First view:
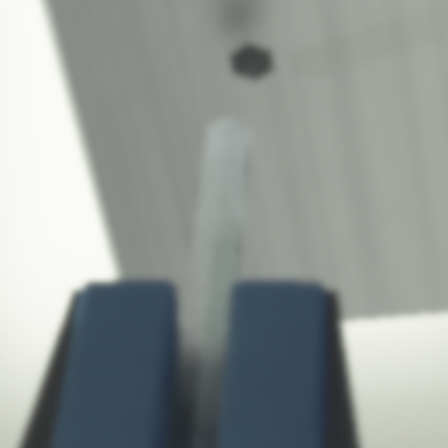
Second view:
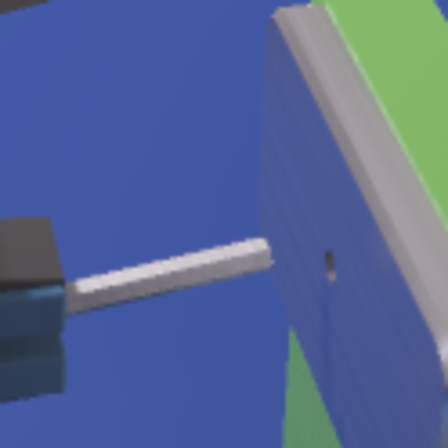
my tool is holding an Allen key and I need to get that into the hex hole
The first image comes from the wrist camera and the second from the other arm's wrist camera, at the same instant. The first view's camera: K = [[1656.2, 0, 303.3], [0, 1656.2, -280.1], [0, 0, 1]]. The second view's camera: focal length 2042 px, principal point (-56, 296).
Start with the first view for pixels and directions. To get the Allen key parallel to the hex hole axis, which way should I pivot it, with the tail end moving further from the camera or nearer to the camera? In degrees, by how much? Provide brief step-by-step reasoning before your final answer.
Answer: If it were straight, the Allen key would be seen about 43° from end-on
It's seen about 34° from end-on
Its tail end leans 43 - 34 = 9° nearer to the camera, so its tip points further from the camera
=> 9° further
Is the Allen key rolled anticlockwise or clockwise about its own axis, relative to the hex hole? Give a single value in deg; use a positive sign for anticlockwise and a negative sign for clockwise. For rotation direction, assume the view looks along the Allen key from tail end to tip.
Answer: -7
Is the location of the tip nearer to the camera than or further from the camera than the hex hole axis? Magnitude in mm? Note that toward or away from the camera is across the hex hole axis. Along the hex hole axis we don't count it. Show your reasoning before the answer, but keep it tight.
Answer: The first view: tip at (228, 134), hex hole at (251, 62)
The second view: tip at (266, 253), hex hole at (330, 265)
Let g be the gap along the axis, d the offset away from the first view's camera, and s the offset to the right in the first view
s ≈ -1.7 mm
In the first view it looks 7.3 mm out along the axis: 0.65 g + 0.76 d + 0.01 s = 7.3
In the second view it looks 8.4 mm out along the axis: 0.97 g + 0.16 d + 0.19 s = 8.4
Solving: g = 8.6 mm, d = 2.3 mm
=> 2.3 mm further
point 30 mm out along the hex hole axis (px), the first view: (234, 284)
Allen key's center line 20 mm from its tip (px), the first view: (215, 262)
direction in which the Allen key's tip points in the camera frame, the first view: [0.02, -0.34, 0.94]
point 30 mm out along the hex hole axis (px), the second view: (118, 290)
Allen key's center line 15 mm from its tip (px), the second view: (165, 277)
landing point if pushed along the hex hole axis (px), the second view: (328, 246)
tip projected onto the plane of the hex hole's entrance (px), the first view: (234, 76)
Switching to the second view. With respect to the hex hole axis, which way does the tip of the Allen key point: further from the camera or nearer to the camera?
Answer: further
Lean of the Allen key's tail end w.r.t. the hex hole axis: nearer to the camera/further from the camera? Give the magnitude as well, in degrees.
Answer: 6° nearer
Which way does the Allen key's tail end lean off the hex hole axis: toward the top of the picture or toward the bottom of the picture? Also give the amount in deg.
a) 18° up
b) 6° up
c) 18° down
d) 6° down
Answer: d
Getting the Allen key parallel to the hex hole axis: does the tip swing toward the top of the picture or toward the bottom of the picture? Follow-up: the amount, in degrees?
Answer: 6° down
